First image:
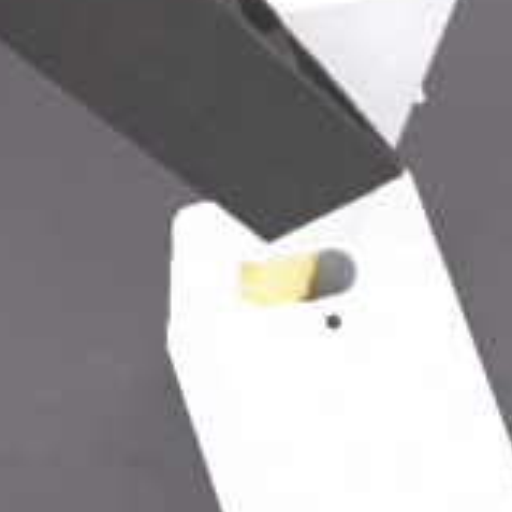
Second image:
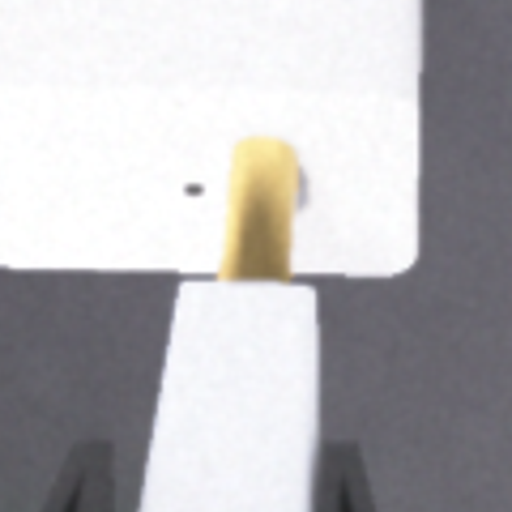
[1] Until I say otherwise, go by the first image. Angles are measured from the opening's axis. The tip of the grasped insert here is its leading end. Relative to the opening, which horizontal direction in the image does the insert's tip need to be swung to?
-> Right
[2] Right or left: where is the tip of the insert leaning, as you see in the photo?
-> left
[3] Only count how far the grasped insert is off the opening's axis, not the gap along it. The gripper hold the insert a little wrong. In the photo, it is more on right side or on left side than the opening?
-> Left side
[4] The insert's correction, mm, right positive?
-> 4 mm
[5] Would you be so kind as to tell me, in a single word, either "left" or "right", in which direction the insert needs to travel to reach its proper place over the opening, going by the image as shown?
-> right
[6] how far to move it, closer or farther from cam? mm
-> farther, 2 mm
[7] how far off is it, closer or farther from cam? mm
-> closer, 2 mm
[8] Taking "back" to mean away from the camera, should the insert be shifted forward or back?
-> back
